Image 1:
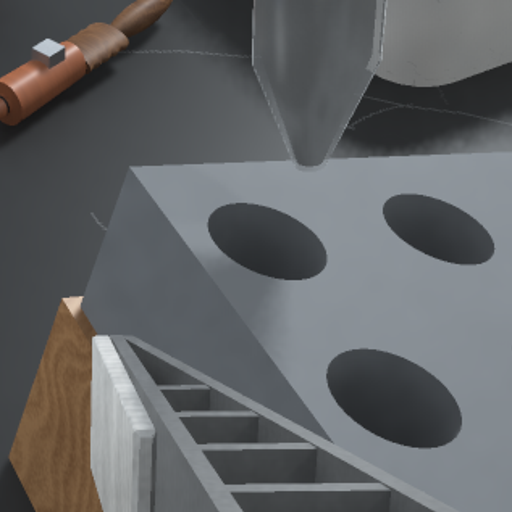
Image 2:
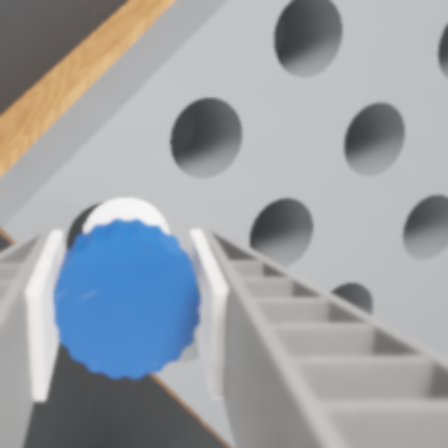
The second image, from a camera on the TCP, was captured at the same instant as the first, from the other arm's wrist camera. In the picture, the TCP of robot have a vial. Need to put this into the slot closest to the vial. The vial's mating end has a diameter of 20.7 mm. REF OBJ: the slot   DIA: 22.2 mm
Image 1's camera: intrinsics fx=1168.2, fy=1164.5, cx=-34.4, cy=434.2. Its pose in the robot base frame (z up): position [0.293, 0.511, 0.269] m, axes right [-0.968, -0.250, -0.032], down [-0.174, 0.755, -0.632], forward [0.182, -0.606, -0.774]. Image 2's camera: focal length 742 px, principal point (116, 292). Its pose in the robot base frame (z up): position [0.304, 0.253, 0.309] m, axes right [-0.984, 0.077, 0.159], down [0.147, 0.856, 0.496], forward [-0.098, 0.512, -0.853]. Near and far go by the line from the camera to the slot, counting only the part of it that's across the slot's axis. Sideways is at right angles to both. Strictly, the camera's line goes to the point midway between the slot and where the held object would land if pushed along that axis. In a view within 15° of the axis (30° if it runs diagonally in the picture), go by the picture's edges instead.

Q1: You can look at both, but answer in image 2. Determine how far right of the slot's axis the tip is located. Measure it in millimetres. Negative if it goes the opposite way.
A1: 1.5
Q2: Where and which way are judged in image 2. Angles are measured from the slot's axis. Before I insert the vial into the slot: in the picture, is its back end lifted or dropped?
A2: Lifted
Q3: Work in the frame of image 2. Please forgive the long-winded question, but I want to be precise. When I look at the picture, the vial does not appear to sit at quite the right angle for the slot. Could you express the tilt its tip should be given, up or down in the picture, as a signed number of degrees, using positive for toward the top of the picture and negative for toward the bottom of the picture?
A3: +3°
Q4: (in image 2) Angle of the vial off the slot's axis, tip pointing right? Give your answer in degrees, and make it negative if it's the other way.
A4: 21
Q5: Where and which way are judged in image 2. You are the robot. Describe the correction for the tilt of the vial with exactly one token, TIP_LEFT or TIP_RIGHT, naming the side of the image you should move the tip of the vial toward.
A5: TIP_LEFT
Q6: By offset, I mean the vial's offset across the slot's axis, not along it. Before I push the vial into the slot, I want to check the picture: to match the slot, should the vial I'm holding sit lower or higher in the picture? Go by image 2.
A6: lower
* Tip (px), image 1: (309, 165)
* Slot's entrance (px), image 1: (267, 240)
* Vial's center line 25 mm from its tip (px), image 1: (318, 21)
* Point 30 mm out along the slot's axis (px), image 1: (338, 90)
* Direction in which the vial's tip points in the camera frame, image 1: [0.11, 0.81, 0.57]
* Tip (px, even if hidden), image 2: (125, 225)
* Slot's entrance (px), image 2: (104, 241)
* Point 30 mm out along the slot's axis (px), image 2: (146, 276)
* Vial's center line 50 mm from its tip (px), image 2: (126, 280)
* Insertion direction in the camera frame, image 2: [-0.34, -0.33, 0.88]
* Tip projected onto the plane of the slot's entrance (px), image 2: (109, 214)
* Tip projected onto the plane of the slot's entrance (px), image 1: (282, 222)
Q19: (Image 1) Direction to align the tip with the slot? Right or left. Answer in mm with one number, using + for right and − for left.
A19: -1.0
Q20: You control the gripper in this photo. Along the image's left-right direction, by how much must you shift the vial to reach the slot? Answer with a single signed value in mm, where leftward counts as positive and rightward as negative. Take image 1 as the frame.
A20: +1.0 mm
